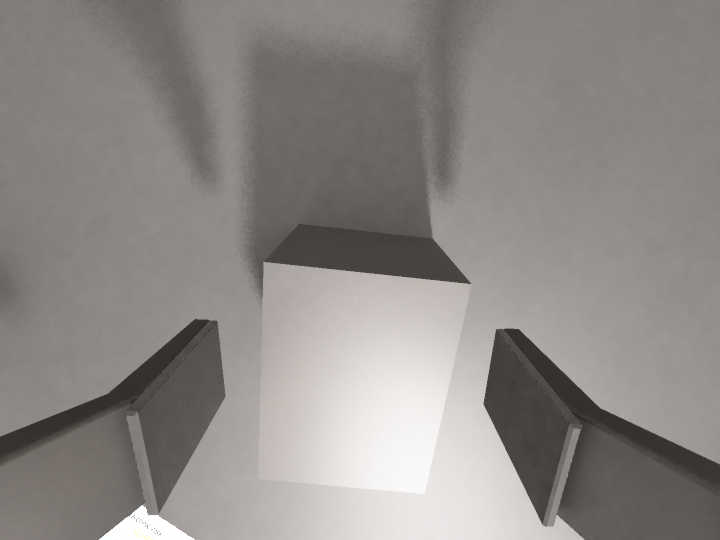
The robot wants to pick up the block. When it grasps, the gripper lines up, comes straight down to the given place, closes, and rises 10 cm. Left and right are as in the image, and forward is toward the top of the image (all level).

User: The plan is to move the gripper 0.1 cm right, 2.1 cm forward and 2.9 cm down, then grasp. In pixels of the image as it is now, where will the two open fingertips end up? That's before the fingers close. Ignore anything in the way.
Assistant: (250, 254) and (467, 261)

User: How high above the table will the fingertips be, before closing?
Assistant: 1.6 cm

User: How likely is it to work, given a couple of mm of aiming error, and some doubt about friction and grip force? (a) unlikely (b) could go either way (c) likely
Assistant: c

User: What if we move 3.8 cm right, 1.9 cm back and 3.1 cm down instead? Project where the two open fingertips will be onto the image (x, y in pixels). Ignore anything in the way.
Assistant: (363, 357) and (556, 363)

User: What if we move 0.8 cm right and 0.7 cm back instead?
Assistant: (256, 381) and (516, 389)

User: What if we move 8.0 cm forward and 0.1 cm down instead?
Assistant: (174, 10) and (533, 22)

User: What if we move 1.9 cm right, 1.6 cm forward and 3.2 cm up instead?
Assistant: (249, 381) and (674, 394)

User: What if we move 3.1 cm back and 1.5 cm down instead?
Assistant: (250, 414) and (461, 420)

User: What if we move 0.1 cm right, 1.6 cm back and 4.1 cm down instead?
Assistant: (270, 335) and (452, 341)

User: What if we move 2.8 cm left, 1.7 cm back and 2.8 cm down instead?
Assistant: (181, 357) and (380, 363)
